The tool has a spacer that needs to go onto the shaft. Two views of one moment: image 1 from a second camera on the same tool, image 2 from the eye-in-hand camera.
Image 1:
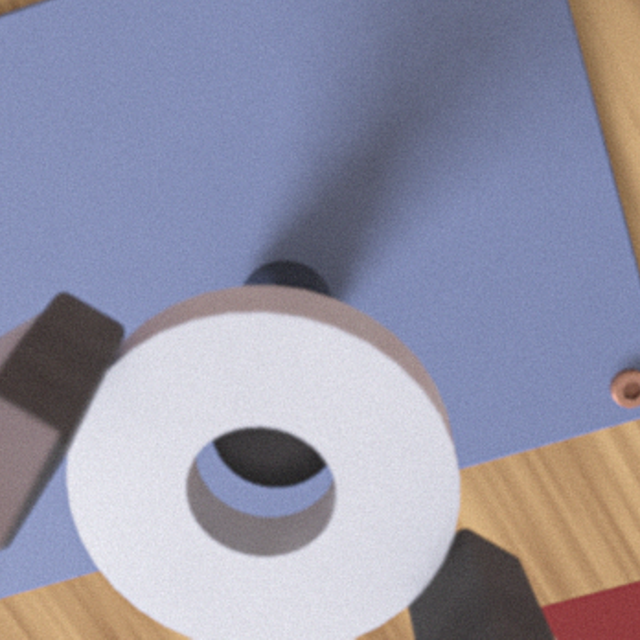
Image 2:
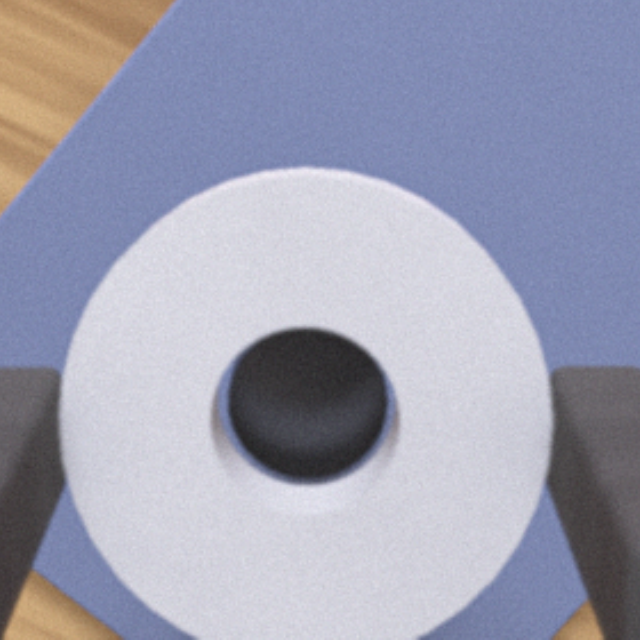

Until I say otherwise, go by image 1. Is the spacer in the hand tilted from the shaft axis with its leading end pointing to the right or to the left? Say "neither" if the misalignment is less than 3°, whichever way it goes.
neither

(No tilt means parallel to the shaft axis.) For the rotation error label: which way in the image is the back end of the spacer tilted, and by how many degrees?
Left, 2°

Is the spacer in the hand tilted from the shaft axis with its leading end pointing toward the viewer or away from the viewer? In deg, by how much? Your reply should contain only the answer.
5° toward

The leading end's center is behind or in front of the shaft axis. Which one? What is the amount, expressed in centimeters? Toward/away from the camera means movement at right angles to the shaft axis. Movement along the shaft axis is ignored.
0.14 cm behind

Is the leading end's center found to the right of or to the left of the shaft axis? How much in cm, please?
0.07 cm left

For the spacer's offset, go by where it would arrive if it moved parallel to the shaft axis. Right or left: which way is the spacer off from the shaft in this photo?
It's off to the left.
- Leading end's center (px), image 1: (266, 455)
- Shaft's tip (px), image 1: (275, 429)
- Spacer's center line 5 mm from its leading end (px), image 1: (262, 484)
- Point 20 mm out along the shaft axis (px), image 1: (266, 536)
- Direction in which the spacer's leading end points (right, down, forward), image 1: [0.07, -0.31, 0.95]
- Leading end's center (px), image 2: (306, 398)
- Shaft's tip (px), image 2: (307, 402)
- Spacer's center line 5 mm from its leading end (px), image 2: (305, 415)
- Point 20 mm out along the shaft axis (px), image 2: (305, 511)
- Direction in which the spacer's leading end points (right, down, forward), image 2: [0.02, -0.03, 1.00]
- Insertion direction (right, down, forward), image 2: [0.01, -0.13, 0.99]
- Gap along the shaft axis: 0.31 cm
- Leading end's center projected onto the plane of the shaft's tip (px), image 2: (307, 384)
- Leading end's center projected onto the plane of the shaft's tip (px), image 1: (267, 441)
